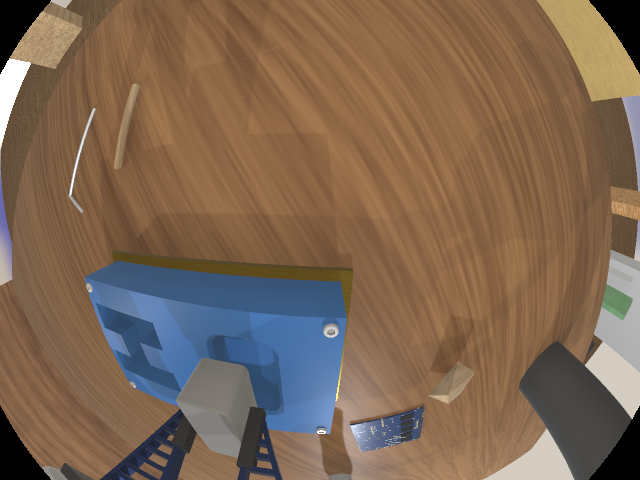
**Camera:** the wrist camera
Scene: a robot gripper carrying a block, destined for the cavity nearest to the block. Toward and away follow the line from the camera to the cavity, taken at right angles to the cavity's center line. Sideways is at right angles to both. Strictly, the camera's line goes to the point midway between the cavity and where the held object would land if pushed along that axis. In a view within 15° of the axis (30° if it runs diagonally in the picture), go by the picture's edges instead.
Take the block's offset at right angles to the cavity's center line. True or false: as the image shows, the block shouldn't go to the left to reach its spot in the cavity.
True
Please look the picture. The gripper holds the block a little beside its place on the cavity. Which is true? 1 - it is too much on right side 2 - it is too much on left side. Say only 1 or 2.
2
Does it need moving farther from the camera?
No.
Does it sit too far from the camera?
Yes.
